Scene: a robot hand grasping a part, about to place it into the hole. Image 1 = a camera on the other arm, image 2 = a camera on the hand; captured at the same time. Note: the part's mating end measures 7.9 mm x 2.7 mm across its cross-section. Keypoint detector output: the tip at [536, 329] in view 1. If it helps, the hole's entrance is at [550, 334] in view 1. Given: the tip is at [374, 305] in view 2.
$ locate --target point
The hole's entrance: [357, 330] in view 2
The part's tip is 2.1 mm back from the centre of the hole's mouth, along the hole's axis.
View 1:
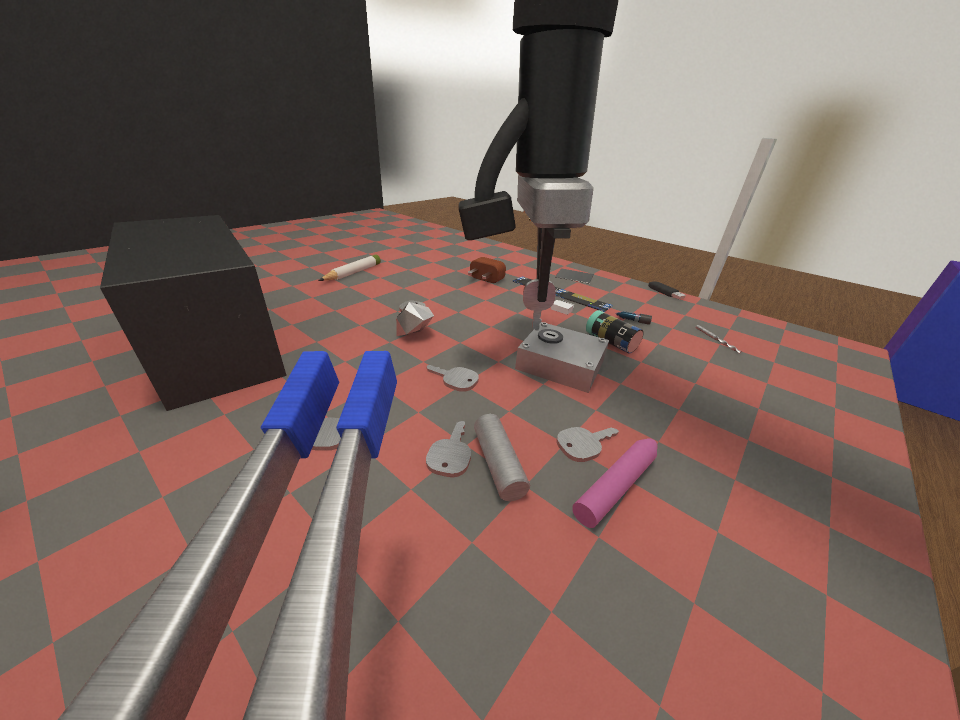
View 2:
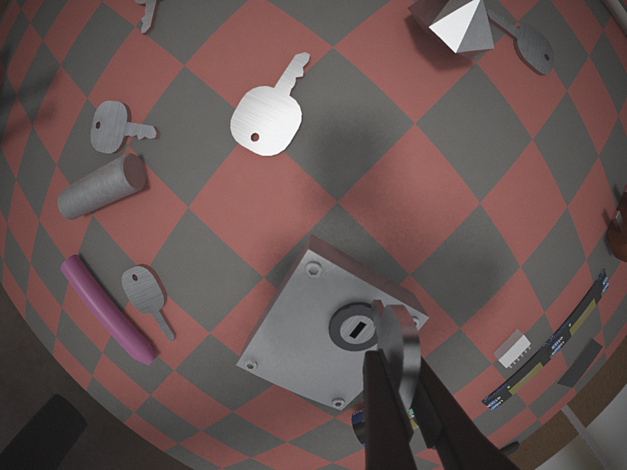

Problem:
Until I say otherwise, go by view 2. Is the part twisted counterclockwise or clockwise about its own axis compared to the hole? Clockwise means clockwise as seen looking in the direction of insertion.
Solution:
Counterclockwise
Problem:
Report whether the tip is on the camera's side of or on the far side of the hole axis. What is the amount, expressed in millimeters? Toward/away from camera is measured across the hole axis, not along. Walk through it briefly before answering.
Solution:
View 2: tip at [374, 305], hole at [357, 330]
View 1: tip at [536, 329], hole at [550, 334]
Let g be the gap along the axis, d the offset away from view 2's camera, and s the offset to the right in view 2
s ≈ 8.6 mm
In view 2 it looks -7.6 mm out along the axis: 0.58 g + 0.81 d - 0.05 s = -7.6
In view 1 it looks 2.5 mm out along the axis: 0.88 g + 0.26 d + 0.39 s = 2.5
Solving: g = 2.1 mm, d = -10.3 mm
Answer: Camera's side, 10.3 mm
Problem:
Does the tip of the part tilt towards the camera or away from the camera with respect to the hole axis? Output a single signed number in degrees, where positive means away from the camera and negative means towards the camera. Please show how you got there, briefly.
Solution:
Tip at [374, 305]
30 mm back along its center line: [390, 351]
If it were straight, that would be at [391, 358]
The difference has a component of 6.4 px towards the camera
At about 2.61 px/mm, that's 6.4 / 2.61 = 2.5 mm
Its rear end leans asin(2.5 / 30) = 5° that way, so its tip points away from the camera
Answer: 5
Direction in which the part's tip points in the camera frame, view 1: [0.03, 0.83, 0.56]
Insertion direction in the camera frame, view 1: [-0.05, 0.84, 0.54]
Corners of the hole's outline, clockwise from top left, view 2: [360, 321], [366, 324], [354, 338], [348, 335]
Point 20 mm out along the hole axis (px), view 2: [363, 363]
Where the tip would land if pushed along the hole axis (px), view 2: [373, 303]
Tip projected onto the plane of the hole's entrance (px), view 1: [536, 331]
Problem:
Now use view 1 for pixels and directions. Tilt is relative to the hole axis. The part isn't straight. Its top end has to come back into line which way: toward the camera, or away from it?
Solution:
away
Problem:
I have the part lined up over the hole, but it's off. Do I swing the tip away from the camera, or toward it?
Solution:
Toward the camera.
